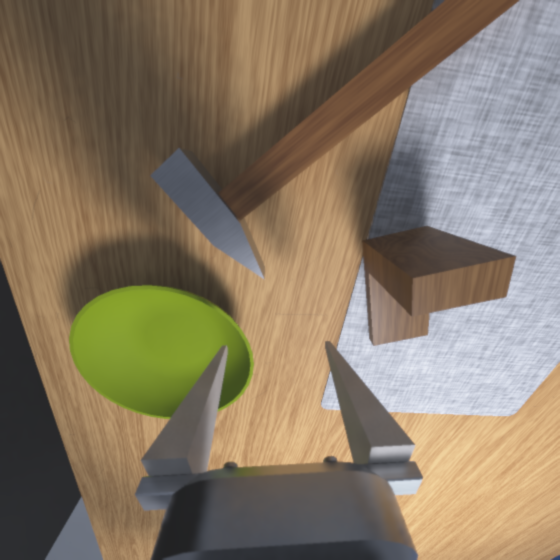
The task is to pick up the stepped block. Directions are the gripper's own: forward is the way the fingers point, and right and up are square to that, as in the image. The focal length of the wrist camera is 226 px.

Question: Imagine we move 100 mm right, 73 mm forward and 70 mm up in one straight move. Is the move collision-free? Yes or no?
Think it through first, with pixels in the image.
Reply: Path of the gripper's tip: [276, 345] to [387, 218]
Height above the table: 59 mm to -15 mm
After 50 mm, a finger hits the stepped block at [412, 311].
Answer: No

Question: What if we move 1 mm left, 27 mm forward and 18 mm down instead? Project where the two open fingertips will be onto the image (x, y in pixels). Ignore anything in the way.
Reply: [233, 341] and [314, 338]

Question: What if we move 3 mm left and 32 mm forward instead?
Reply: [230, 321] and [313, 317]

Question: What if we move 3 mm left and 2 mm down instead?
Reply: [223, 350] and [321, 345]

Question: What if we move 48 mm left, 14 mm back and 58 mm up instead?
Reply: [116, 284] and [247, 279]
